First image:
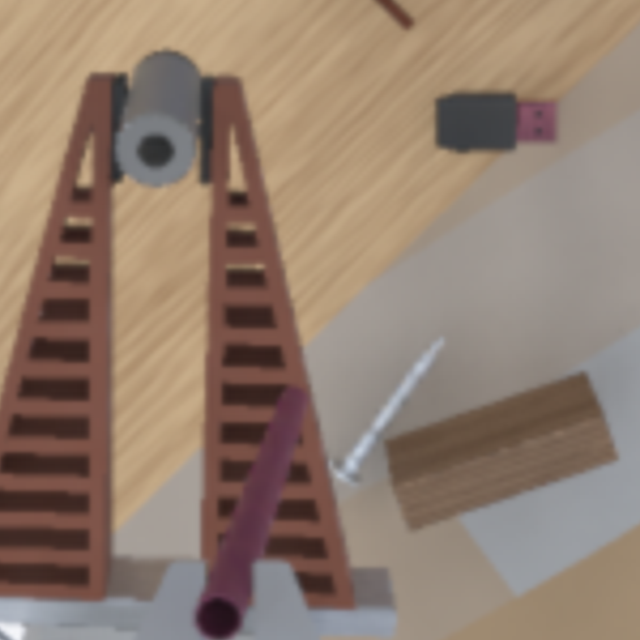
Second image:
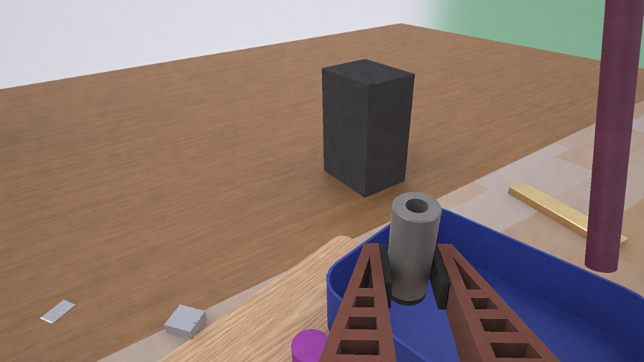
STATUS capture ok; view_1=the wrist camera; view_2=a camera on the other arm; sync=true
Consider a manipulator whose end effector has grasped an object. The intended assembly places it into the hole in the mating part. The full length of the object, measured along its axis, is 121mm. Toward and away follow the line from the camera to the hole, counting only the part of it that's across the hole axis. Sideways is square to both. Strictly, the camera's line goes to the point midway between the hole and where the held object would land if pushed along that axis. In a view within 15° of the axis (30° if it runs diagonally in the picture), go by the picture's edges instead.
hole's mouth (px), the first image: x=155, y=151
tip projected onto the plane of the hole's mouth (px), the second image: x=569, y=324
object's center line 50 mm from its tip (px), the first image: x=272, y=463
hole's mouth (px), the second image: x=416, y=205
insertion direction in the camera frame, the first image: [0.00, -0.55, 0.84]
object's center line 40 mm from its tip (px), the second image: x=624, y=11
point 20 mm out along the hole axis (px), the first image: x=148, y=199

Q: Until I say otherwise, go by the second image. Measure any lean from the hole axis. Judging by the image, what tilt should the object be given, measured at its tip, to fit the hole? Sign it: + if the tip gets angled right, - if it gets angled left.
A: -13°

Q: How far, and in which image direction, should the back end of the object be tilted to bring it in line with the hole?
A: 13° to the right
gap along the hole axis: 16.1 mm

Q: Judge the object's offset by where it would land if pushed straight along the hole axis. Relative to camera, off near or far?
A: Near

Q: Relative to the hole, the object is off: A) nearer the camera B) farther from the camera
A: A
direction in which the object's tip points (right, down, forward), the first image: [0.07, -0.23, 0.97]
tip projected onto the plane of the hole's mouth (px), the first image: x=292, y=353

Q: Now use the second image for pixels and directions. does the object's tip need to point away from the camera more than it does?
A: yes

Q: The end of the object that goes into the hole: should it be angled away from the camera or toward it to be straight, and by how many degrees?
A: Away from the camera, 16°
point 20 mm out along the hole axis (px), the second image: x=426, y=139
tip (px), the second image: x=600, y=266
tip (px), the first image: x=294, y=400

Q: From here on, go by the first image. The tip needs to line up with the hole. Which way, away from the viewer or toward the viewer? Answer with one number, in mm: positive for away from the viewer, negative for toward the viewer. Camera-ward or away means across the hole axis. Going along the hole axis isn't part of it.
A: -35.4

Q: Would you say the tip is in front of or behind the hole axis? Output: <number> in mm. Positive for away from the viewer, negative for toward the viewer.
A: 35.4
